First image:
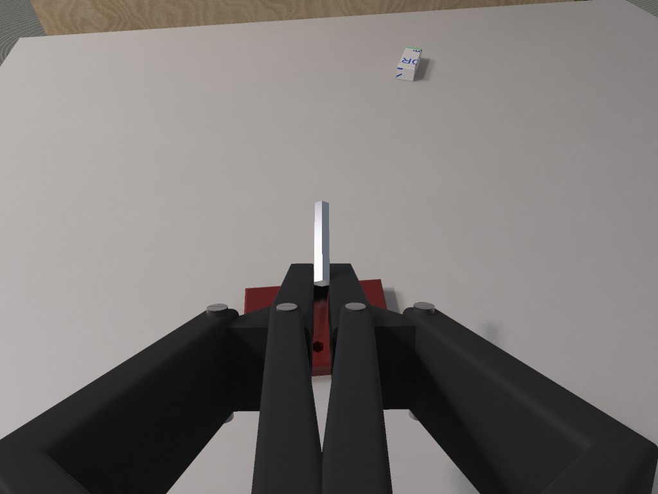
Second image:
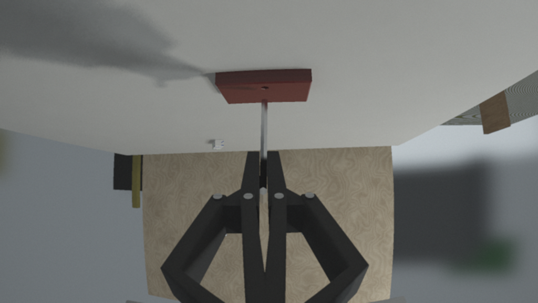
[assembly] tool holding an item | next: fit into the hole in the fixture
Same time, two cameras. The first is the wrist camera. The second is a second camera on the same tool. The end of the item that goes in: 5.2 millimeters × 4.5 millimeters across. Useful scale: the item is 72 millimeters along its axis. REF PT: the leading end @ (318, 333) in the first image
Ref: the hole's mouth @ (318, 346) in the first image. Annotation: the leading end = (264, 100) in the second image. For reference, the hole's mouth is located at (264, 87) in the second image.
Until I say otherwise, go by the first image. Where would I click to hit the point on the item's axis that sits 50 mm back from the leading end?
(320, 296)
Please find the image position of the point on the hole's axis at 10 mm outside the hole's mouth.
(317, 335)
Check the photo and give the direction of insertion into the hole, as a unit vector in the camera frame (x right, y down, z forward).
[-0.01, 0.66, 0.75]
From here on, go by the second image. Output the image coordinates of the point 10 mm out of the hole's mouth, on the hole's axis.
(264, 100)
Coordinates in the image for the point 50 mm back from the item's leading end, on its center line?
(263, 163)
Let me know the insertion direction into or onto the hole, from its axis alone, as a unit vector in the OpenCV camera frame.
[-0.01, -0.99, 0.13]
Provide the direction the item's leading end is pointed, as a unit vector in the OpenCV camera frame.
[0.01, -0.92, 0.39]
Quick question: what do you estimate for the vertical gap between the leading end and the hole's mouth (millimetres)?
9 mm
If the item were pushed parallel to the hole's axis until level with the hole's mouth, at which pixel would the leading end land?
(264, 88)
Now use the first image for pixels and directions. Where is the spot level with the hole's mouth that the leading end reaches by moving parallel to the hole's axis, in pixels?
(318, 343)
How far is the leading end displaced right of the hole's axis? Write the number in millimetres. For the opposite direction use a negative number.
0
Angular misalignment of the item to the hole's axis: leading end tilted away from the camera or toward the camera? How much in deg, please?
away, 16°
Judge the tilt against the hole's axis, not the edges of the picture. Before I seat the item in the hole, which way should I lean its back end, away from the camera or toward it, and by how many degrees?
Away from the camera, by 16 degrees.
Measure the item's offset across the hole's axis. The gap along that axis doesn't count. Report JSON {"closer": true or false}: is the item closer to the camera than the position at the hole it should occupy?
{"closer": false}
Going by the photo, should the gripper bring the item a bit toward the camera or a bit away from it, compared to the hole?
A bit toward the camera, 1 mm.
